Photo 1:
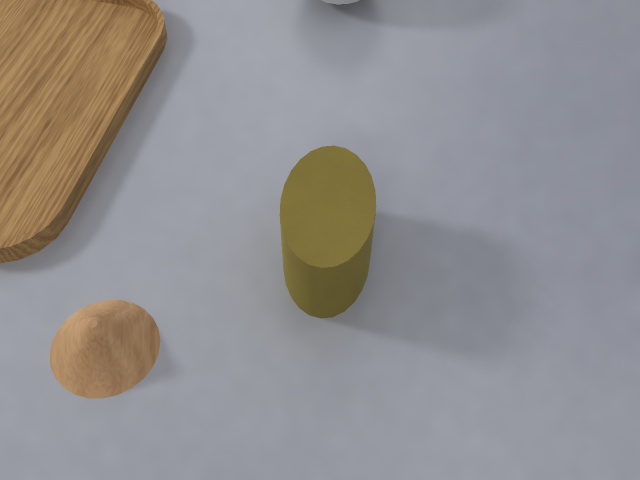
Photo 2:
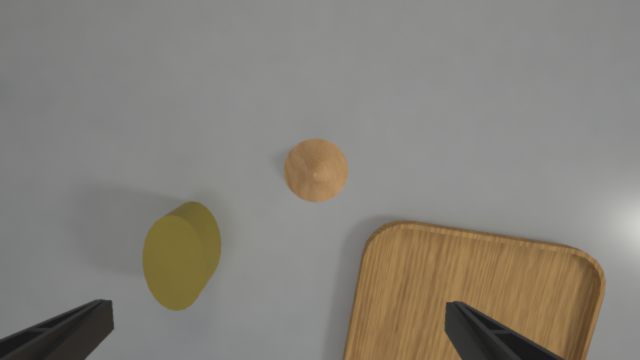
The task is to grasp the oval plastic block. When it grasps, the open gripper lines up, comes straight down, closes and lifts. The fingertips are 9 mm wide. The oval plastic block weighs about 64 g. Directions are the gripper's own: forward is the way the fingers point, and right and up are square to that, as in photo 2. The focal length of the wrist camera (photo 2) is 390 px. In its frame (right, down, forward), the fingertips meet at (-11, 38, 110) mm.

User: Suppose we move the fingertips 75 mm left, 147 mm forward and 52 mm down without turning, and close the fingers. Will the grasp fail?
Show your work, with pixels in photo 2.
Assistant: Open fingertips: (120, 277) and (259, 278)
Their height above the table: 15 mm
Way in: clear.
The fingers overlap it by 24 mm from their tips.
Width at the pads: 32 mm
Once gripped, the pads press on it about 20° from head-on.
Weight: about 64 g
Center of mass: (184, 252), 19 mm horizontally from the middle of where it's gripped
The pads can hold that.
Answer: No
